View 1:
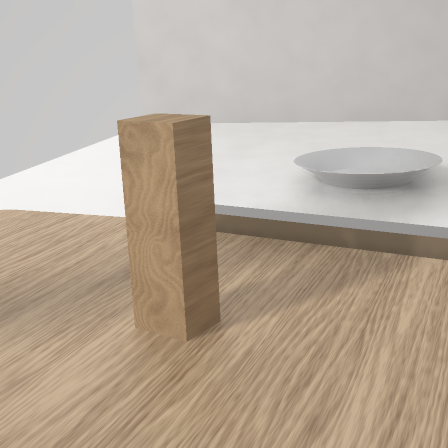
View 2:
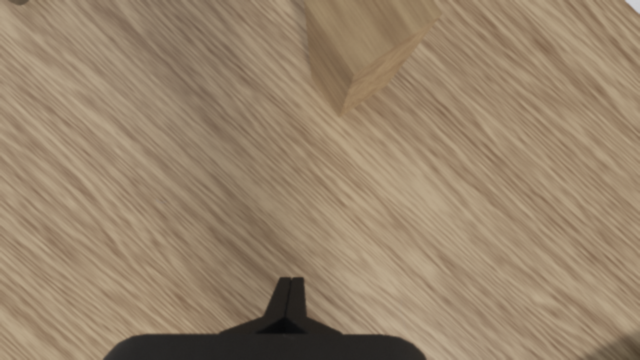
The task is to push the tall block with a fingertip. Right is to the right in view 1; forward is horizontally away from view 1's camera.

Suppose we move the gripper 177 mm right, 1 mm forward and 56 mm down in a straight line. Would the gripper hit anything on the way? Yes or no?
Yes
